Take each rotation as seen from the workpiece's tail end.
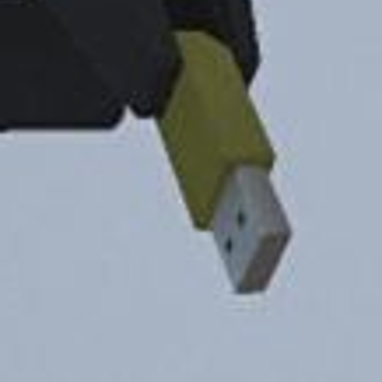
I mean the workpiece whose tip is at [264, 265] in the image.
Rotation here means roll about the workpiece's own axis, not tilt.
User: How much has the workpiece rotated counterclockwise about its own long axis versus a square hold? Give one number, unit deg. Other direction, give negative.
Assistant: -1
